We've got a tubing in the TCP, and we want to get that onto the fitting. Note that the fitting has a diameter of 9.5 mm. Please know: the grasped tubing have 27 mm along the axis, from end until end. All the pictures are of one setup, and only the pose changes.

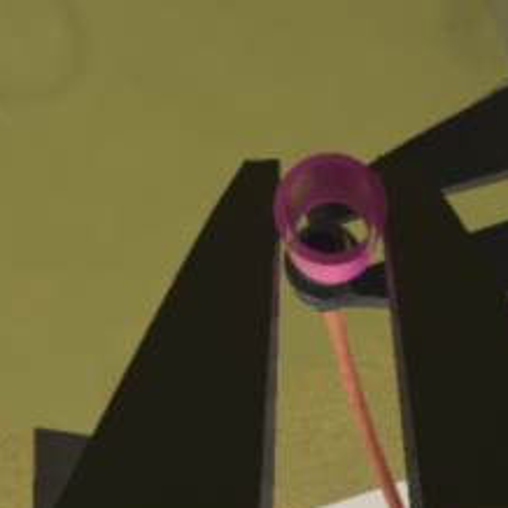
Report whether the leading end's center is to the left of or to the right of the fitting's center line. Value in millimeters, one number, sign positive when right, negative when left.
1.6
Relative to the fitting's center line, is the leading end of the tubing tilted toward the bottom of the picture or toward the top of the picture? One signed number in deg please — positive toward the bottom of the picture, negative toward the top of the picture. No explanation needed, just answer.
0
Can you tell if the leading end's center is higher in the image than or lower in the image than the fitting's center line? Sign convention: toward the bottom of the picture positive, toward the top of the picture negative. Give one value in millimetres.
-0.1

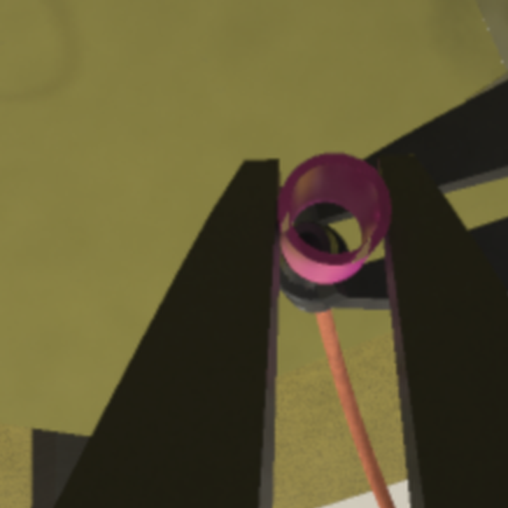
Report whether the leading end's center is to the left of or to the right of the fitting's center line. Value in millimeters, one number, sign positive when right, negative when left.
2.9
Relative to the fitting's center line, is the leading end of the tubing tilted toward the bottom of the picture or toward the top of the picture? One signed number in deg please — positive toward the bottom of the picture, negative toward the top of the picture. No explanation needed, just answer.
0
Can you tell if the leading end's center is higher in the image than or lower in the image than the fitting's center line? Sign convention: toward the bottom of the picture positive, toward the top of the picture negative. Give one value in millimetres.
-0.3

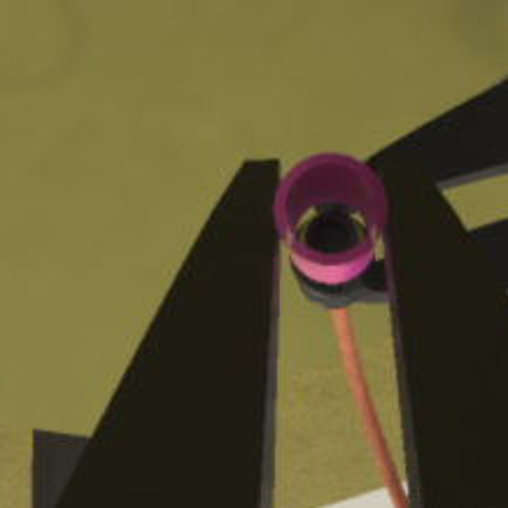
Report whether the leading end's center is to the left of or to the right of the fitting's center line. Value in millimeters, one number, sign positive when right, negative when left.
0.0
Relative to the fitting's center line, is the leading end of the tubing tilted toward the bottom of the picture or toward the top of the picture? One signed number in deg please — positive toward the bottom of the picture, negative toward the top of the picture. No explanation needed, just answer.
0
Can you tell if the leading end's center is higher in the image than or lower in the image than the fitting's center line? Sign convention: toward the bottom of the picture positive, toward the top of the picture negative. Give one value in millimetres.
0.0

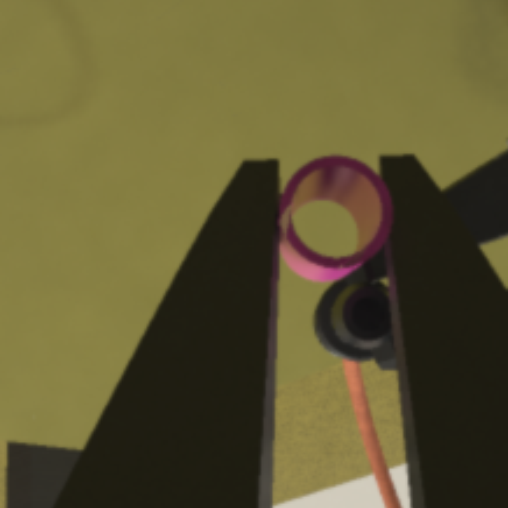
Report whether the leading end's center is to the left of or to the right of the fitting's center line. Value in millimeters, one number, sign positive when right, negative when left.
-6.5
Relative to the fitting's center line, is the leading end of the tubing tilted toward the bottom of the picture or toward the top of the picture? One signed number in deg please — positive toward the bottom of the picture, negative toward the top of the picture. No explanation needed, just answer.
-1
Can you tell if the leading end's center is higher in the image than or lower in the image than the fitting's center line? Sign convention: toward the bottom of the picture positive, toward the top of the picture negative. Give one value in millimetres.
-10.3

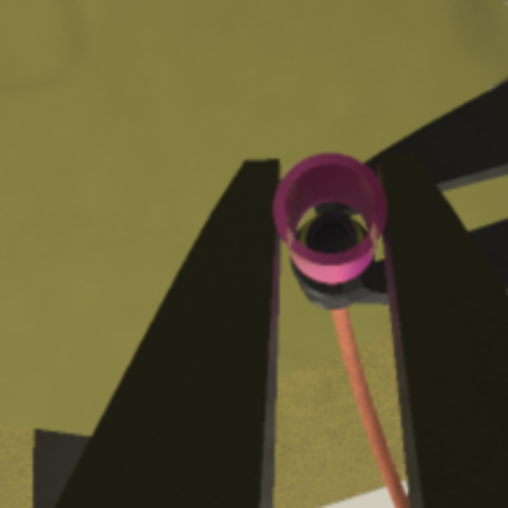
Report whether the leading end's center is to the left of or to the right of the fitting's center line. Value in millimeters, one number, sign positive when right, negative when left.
0.0
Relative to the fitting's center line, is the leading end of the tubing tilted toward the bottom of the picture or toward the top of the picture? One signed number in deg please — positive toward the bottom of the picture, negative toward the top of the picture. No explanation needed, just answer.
0
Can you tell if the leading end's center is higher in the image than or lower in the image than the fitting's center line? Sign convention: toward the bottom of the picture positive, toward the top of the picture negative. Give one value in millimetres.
0.0

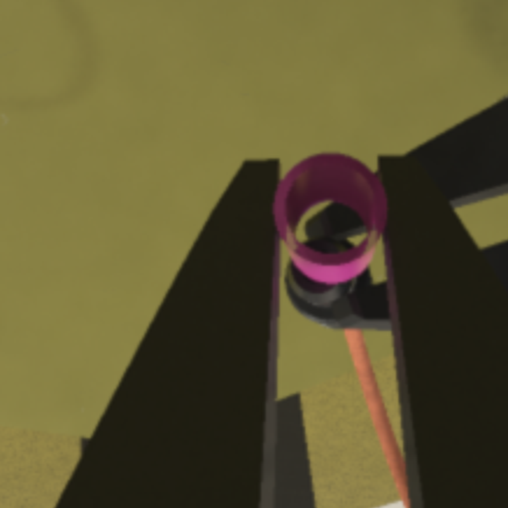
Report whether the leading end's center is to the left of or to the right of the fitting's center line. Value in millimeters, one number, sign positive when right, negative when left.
2.0
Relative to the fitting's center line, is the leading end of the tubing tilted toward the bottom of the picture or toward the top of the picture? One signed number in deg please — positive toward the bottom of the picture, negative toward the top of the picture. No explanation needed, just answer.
0
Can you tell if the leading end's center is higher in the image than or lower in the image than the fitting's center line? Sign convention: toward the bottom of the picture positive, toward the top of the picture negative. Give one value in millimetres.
-3.9

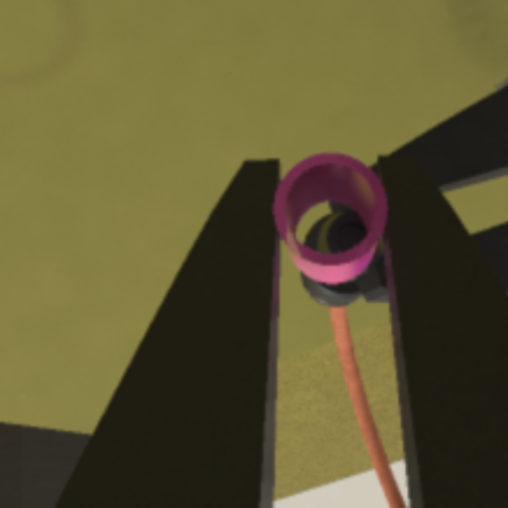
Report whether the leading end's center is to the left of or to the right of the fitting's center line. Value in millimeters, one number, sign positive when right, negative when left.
-3.0
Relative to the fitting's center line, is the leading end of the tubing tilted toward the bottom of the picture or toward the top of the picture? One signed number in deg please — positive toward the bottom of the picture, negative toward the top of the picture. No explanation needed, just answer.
1
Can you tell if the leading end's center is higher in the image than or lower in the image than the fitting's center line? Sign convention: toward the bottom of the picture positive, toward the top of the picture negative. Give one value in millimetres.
-0.1

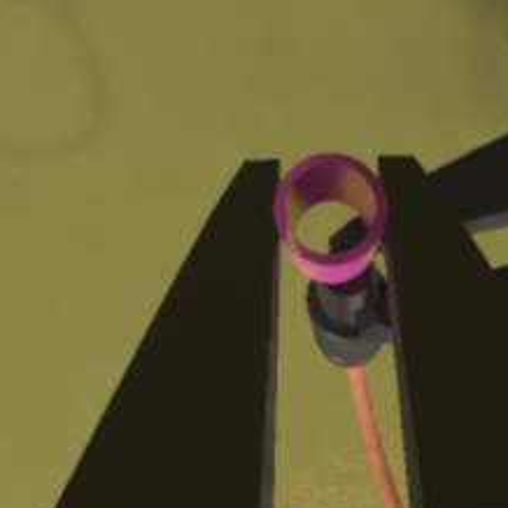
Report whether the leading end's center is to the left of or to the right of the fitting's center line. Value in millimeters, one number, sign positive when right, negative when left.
-1.9
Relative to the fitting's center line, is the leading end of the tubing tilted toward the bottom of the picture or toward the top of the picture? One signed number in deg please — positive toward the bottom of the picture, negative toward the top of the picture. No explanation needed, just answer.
-7
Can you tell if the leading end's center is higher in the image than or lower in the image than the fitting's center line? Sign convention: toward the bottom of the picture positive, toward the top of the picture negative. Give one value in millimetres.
-3.5
